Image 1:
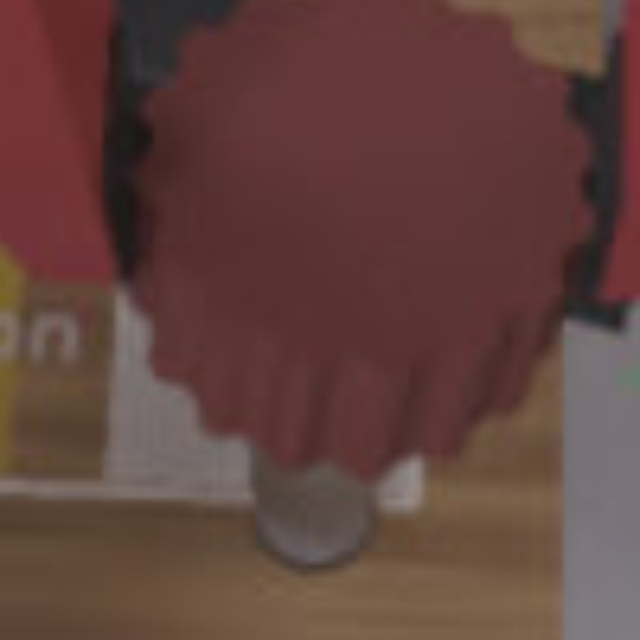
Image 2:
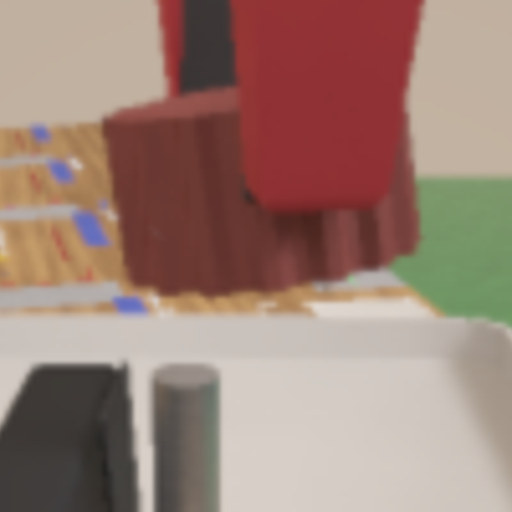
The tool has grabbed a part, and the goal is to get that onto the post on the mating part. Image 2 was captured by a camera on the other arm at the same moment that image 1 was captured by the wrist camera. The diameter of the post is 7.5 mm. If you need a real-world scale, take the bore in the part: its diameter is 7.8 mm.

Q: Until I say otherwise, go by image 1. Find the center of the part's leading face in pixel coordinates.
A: [343, 284]
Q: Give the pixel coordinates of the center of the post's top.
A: [309, 213]
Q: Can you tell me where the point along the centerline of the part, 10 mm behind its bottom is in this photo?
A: [355, 218]
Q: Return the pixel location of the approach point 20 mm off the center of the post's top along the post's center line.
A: [307, 112]
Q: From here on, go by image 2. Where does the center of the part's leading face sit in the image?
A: [273, 257]
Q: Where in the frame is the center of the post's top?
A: [186, 374]
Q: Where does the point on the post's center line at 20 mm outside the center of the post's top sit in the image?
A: [186, 190]
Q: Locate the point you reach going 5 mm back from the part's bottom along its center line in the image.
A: [267, 212]
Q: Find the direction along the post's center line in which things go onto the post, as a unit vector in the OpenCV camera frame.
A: [-0.03, 0.91, 0.40]
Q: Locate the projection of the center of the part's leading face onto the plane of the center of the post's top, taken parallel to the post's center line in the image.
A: [271, 358]
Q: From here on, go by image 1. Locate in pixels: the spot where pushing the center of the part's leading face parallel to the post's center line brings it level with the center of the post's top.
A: [343, 335]
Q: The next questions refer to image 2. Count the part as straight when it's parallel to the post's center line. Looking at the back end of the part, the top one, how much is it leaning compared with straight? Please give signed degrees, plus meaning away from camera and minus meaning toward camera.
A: +2°
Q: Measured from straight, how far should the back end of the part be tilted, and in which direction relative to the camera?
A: 2°, toward the camera
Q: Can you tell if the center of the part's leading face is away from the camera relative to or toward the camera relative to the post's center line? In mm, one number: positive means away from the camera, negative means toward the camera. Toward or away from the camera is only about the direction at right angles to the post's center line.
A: +5.2
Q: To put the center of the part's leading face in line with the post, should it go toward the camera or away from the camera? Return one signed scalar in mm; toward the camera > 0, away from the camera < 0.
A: +5.2
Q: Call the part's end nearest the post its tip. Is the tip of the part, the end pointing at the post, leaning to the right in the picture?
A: Yes
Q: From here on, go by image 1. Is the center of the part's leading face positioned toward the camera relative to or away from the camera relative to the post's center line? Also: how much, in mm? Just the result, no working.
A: 10.3 mm toward
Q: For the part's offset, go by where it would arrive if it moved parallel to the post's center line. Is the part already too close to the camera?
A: Yes
